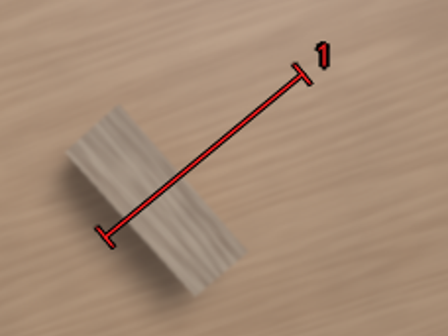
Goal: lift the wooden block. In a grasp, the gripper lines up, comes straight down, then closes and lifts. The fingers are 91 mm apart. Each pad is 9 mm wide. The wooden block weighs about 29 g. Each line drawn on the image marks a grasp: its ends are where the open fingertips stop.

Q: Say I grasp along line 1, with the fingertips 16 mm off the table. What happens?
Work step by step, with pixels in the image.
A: Open fingertips: [105, 237] and [302, 74]
Way in: clear.
The fingers overlap it by 13 mm from their tips.
Width at the pads: 24 mm
Once gripped, the pads press on it head-on.
Weight: about 29 g
Center of mass: [155, 196], 1 mm horizontally from the middle of where it's gripped
The pads can hold that.
Answer: It's held firmly, and lifts cleanly.
